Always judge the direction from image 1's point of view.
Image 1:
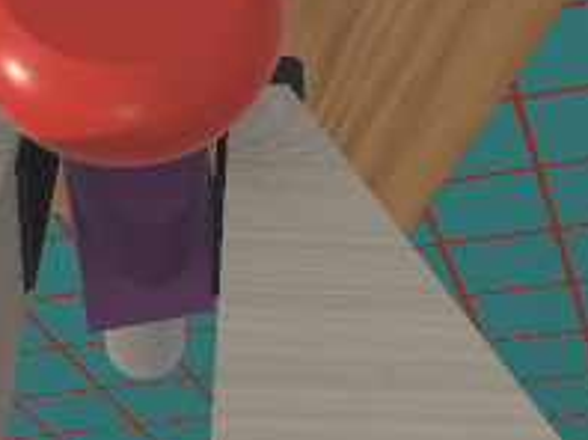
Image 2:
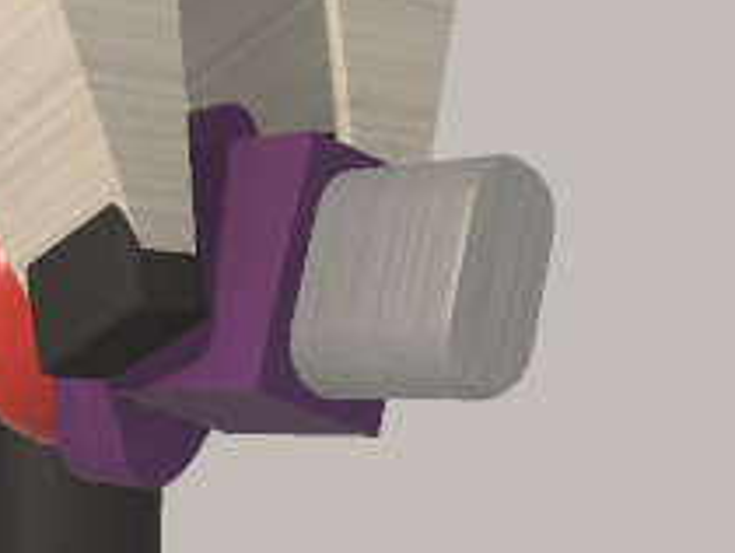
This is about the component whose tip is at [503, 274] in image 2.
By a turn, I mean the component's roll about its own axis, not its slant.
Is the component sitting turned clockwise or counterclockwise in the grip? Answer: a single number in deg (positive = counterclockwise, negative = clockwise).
13

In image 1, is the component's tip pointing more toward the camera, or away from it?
away

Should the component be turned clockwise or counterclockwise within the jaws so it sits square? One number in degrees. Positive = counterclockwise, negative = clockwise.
-13

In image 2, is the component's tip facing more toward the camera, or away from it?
toward
